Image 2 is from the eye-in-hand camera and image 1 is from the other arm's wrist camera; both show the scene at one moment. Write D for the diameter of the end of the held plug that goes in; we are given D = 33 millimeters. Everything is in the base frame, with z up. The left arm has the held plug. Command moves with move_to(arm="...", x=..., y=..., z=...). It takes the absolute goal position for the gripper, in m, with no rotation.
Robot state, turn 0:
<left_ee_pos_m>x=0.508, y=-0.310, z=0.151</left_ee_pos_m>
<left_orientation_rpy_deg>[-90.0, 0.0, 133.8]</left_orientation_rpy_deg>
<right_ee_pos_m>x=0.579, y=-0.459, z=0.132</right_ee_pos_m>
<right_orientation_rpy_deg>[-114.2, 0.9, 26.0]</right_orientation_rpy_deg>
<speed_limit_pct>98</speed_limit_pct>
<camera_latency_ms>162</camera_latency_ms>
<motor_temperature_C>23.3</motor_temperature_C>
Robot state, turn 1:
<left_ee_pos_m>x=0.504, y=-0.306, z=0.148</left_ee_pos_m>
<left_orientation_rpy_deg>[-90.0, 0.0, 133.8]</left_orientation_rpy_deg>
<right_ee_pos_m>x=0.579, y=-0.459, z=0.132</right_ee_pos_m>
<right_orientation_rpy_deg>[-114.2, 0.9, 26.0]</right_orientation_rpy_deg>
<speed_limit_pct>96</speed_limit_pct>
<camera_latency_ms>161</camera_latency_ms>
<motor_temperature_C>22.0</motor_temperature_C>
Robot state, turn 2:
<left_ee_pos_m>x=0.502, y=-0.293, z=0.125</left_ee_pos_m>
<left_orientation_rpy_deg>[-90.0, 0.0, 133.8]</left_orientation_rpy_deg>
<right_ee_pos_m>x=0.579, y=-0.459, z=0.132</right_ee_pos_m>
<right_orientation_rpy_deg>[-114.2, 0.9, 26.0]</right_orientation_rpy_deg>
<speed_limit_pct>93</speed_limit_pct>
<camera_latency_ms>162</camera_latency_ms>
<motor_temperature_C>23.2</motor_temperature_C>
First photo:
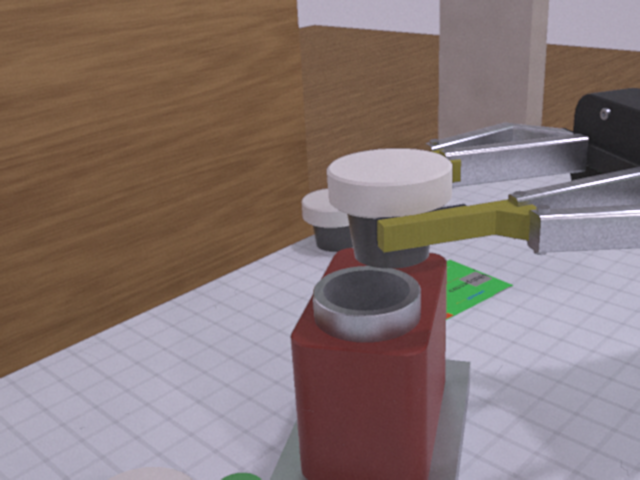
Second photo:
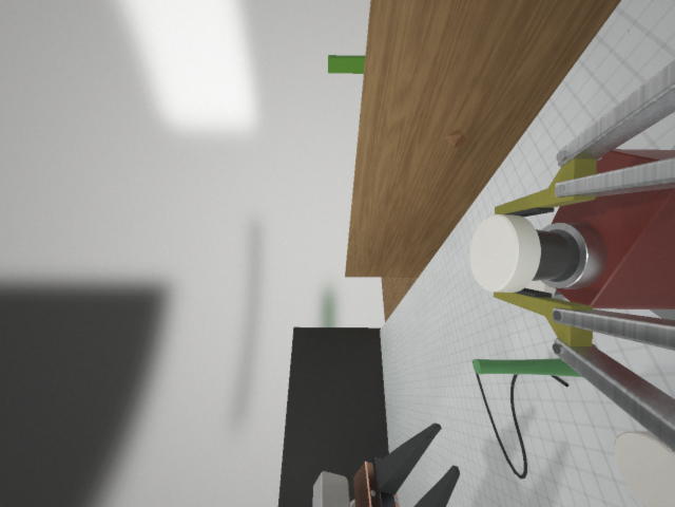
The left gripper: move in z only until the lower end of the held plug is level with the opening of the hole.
move_to(arm="left", x=0.502, y=-0.293, z=0.111)
